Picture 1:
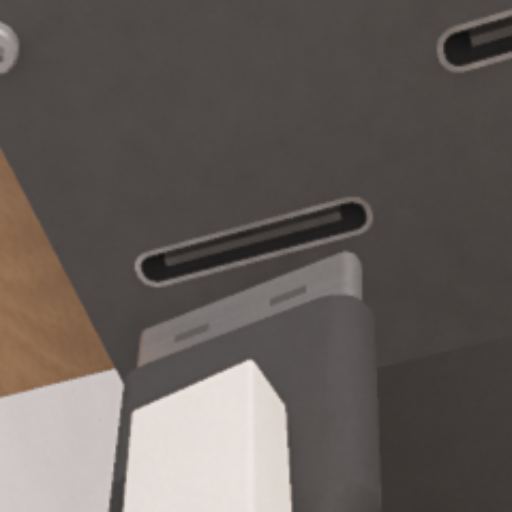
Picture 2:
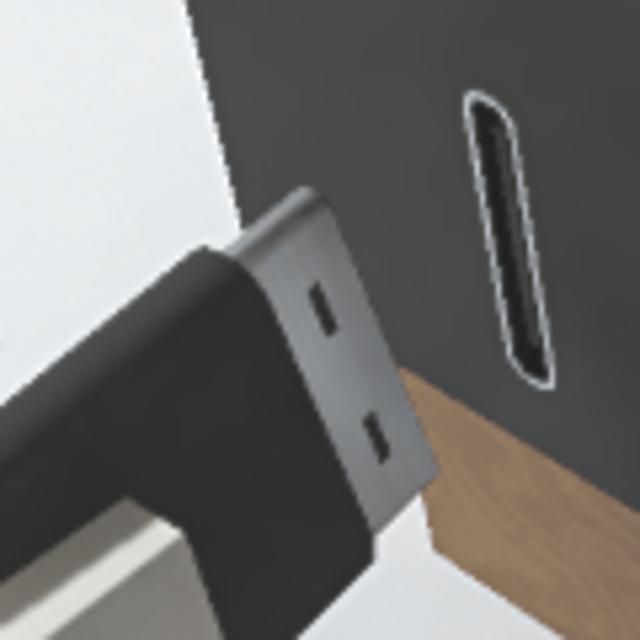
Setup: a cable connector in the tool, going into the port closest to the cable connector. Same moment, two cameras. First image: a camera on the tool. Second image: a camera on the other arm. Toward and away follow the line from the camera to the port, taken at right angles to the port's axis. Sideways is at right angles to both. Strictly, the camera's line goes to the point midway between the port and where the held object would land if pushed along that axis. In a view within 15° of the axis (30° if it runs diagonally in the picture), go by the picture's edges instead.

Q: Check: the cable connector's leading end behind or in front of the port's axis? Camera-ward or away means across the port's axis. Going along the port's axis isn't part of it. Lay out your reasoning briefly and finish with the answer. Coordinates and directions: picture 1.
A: Picture 1: leading end at (247, 301), port at (251, 243)
Picture 2: leading end at (371, 334), port at (511, 246)
Let g be the gap along the axis, d the offset away from picture 1's camera, and s the offset to the right in picture 1
s ≈ -0.6 mm
In picture 1 it looks 7.7 mm out along the axis: 0.6 g + 0.8 d = 7.7
In picture 2 it looks 14.1 mm out along the axis: 0.88 g - 0.2 d - 0.43 s = 14.1
Solving: g = 15.3 mm, d = -1.9 mm
Final answer: In front

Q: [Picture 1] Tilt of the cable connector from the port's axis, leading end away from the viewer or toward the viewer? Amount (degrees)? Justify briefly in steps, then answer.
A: If it were straight, the cable connector would be seen about 39° from end-on
It's seen about 42° from end-on
Its tail end leans 42 - 39 = 3° away from the viewer, so its leading end points toward the viewer
Final answer: 3° toward

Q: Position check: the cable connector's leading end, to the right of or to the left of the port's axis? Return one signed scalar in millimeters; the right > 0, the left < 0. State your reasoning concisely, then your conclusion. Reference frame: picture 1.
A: Leading end at (247, 301), port at (251, 243)
Gap along the axis ≈ 15.3 mm
Pushed straight in, it lands at (247, 232)
Its miss has a component of 4.1 px to the left
Scale that way ≈ 7.12 px/mm
Offset = 4.1 / 7.12 = 0.6 mm
Final answer: -0.6

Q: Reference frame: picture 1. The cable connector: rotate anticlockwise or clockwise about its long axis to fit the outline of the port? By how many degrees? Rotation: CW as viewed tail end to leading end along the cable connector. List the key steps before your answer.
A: Across its leading end, its midline runs from (144, 341) to (357, 258)
Matched to the port, that would run from (135, 327) to (365, 275)
So it's rolled about 11° anticlockwise
Final answer: 11° clockwise
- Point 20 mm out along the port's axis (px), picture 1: (252, 335)
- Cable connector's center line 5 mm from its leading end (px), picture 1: (246, 327)
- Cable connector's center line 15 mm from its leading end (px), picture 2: (244, 449)
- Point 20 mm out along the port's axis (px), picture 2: (345, 376)
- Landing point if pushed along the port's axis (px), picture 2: (496, 238)

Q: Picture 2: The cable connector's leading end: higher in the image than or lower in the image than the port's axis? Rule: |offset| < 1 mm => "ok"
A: Higher

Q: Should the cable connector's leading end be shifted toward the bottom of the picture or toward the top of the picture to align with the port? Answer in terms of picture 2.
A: Down
